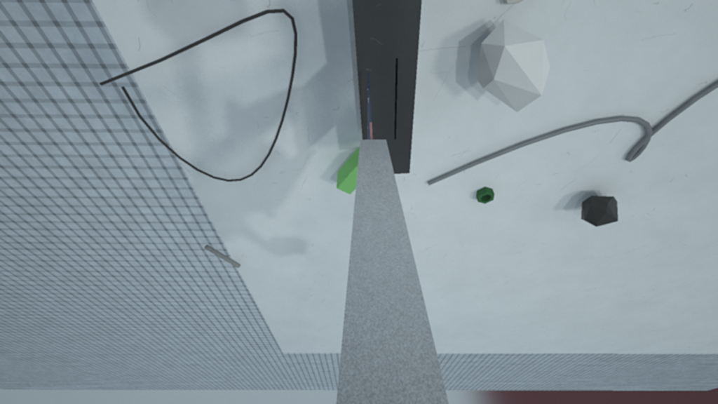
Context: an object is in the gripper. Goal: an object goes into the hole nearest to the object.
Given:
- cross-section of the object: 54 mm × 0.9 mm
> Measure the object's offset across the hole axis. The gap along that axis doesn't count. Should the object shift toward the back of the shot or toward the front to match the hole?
Toward the front

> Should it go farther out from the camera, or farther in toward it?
Farther in toward the camera, 1 mm.

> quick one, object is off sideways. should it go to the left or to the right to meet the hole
to the right

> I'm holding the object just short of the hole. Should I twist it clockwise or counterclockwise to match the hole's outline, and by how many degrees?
Counterclockwise, 3 degrees.

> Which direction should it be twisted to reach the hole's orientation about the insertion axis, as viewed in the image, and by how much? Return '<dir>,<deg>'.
counterclockwise,3

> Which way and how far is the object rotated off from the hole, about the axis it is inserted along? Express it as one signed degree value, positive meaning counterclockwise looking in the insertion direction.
-3°
